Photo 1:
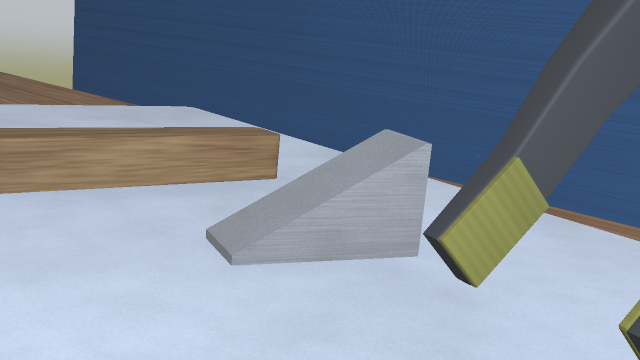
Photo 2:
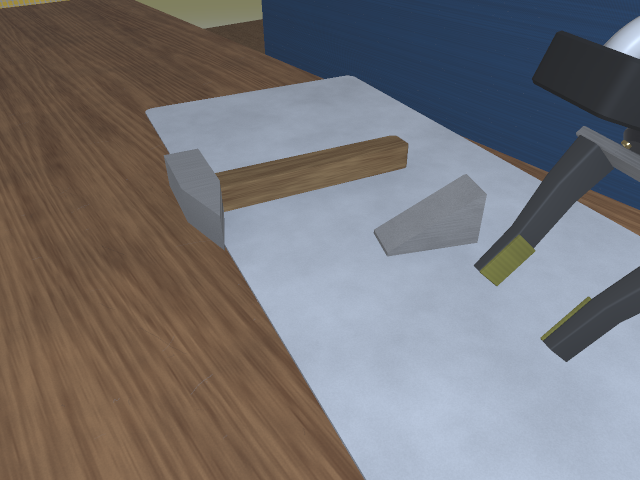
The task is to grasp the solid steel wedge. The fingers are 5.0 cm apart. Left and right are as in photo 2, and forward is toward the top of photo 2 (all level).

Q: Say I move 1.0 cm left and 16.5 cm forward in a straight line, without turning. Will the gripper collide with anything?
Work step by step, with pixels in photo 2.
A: Path of the gripper's tip: (516, 309) to (436, 163)
Height above the table: 1.7 cm to 1.7 cm
After 4.5 cm, a finger hits the solid steel wedge at (486, 194).
Answer: Yes.
